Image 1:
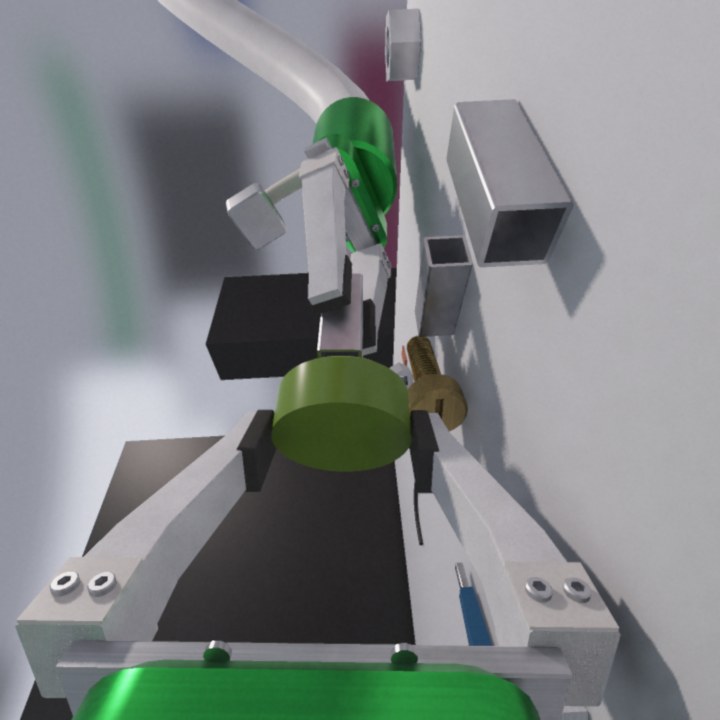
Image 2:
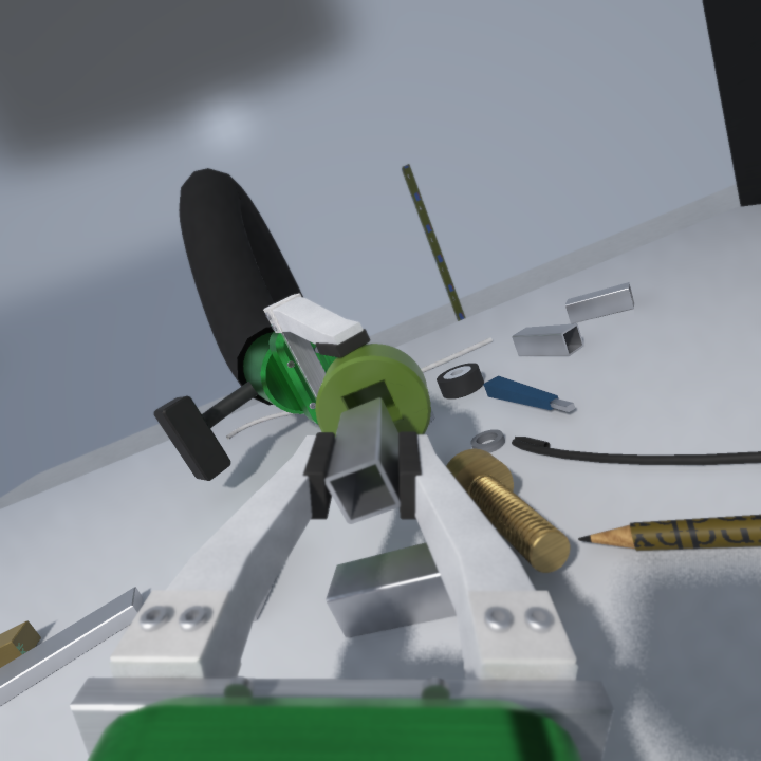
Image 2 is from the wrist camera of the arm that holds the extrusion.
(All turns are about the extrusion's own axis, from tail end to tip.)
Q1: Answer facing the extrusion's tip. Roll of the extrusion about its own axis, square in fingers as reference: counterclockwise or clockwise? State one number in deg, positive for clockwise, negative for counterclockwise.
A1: 23
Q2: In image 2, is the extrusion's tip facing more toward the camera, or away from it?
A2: away
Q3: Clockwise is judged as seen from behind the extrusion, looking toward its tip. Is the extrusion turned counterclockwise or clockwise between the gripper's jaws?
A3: counterclockwise
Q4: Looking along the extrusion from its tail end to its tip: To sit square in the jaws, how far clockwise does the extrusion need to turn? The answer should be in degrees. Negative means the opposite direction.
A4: 23
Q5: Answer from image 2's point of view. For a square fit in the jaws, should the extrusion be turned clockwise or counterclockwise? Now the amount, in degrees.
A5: clockwise, 23 degrees
